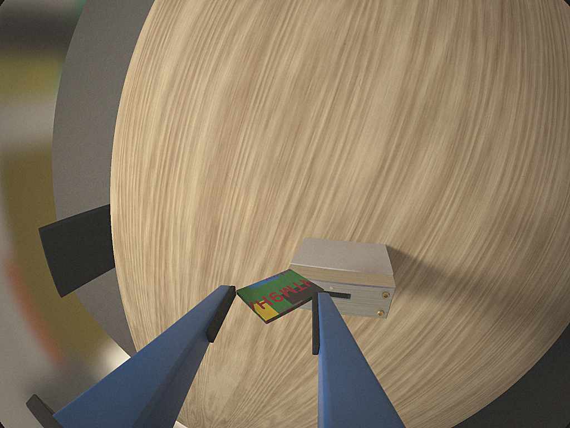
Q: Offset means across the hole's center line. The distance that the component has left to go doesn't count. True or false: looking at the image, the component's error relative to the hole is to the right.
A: False
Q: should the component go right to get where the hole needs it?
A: yes
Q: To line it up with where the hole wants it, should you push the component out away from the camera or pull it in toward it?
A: Push out
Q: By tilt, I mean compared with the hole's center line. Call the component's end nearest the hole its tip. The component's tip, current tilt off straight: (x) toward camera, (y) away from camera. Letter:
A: x
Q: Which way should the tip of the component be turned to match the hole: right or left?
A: Left
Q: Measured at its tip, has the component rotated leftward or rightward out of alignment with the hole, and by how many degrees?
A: Rightward, 33°
